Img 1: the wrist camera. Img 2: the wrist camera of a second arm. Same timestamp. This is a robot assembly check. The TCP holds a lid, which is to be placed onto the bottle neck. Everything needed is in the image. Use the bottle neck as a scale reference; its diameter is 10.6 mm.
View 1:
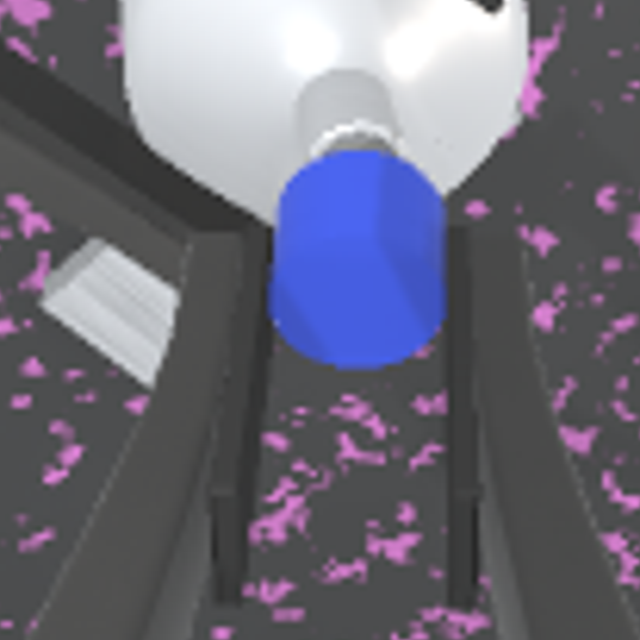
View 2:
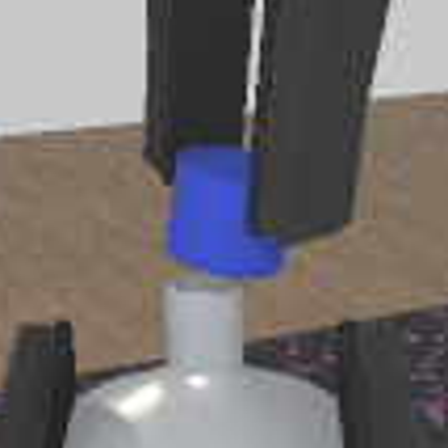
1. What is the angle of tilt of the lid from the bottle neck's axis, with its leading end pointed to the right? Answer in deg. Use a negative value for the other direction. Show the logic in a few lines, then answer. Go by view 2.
Leading end at (223, 256)
10 mm back along its center line: (236, 187)
If it were straight, that would be at (223, 184)
The difference has a component of 13.2 px to the right
At about 7.36 px/mm, that's 13.2 / 7.36 = 1.8 mm
Its rear end leans asin(1.8 / 10) = 10° that way, so its leading end points to the left
Answer: -10
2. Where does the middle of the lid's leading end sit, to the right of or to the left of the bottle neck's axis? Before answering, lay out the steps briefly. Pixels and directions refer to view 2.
Leading end at (223, 256), bottle neck at (203, 283)
Gap along the axis ≈ 3.3 mm
Pushed straight on, it lands at (223, 279)
Its miss has a component of 19.9 px to the right
Scale that way ≈ 7.19 px/mm
Offset = 19.9 / 7.19 = 2.8 mm
Answer: Right
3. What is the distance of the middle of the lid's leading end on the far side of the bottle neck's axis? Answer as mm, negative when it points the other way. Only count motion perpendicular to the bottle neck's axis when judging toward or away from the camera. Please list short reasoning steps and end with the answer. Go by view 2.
View 2: leading end at (223, 256), bottle neck at (203, 283)
View 1: leading end at (360, 215), bottle neck at (358, 170)
Let g be the gap along the axis, d the offset away from view 2's camera, and s the offset to the right in view 2
s ≈ 2.8 mm
In view 2 it looks 3.7 mm out along the axis: 0.96 g + 0.29 d = 3.7
In view 1 it looks -0.9 mm across the axis (right is positive): 0.67 d - 0.75 s = -0.9
Solving: g = 3.3 mm, d = 1.8 mm
Answer: 1.8
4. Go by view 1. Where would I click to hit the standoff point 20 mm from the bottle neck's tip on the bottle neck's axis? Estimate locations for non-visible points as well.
(387, 284)
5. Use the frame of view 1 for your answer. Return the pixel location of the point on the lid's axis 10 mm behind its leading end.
(358, 281)
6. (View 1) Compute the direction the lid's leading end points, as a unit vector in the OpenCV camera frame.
[-0.02, -0.65, 0.76]
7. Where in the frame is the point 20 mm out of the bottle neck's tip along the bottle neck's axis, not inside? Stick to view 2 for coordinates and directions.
(202, 137)
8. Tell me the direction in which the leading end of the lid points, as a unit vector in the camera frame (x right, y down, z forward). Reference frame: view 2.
[-0.18, 0.90, 0.40]
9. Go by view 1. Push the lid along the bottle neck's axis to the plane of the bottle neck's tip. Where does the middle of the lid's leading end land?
(356, 197)
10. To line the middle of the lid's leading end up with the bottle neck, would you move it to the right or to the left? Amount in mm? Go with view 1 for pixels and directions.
Right, 0.9 mm
